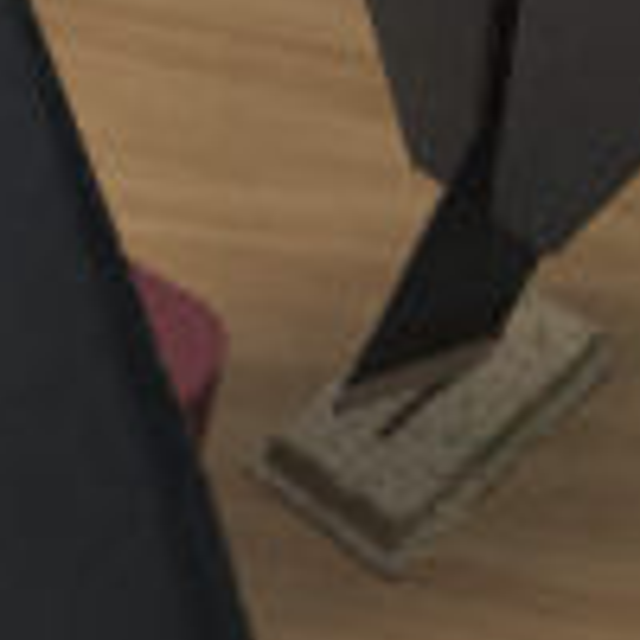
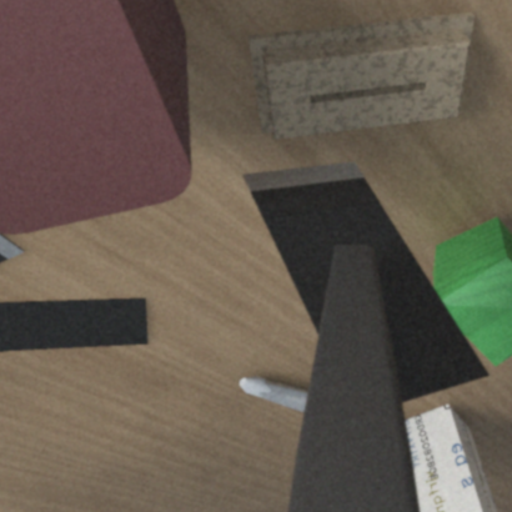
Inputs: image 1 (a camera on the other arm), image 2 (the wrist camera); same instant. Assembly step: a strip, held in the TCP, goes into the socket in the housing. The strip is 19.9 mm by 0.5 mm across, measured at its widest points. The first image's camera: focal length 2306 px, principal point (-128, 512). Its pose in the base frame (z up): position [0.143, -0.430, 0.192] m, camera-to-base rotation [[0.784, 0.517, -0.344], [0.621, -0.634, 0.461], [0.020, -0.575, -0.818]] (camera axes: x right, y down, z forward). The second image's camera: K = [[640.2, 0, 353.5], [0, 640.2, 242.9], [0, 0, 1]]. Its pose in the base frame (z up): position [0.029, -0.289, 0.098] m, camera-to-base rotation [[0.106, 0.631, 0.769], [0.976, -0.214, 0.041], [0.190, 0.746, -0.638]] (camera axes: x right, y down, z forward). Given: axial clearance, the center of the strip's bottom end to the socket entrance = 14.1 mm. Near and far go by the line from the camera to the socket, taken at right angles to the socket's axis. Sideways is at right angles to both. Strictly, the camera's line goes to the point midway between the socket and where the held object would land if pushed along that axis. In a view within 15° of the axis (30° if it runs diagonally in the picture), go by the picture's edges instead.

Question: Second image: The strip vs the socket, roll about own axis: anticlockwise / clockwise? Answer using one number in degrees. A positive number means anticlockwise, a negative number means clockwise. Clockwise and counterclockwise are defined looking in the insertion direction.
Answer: -14
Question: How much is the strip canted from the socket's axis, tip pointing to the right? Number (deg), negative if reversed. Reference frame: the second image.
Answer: -13
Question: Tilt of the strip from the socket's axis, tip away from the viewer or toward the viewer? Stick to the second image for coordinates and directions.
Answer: Toward
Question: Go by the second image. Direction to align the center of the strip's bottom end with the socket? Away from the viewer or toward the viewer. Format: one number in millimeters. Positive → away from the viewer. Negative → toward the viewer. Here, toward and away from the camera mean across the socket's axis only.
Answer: 0.0
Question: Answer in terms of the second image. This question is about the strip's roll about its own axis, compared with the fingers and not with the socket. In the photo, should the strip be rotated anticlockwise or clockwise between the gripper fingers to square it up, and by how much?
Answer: It should be rotated 14° anticlockwise between the fingers.
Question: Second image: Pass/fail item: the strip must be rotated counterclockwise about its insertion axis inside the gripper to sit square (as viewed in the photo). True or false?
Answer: True
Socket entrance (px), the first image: (442, 381)
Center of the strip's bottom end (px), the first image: (408, 388)
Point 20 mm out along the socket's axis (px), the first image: (488, 251)
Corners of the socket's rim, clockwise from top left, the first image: (374, 433), (495, 322), (508, 330), (386, 442)
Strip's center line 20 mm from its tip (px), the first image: (492, 229)
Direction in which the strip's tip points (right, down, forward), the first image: [-0.21, 0.67, 0.71]
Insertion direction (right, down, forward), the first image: [-0.02, 0.58, 0.82]
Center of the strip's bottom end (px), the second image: (300, 168)
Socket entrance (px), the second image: (369, 93)
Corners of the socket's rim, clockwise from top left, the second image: (310, 96), (426, 83), (425, 90), (311, 104)
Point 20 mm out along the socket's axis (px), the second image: (395, 169)
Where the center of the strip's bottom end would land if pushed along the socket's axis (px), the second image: (290, 115)
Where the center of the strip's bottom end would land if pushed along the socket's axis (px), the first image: (378, 475)
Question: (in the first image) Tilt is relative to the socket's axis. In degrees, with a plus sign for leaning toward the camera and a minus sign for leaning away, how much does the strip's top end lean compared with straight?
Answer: -12°
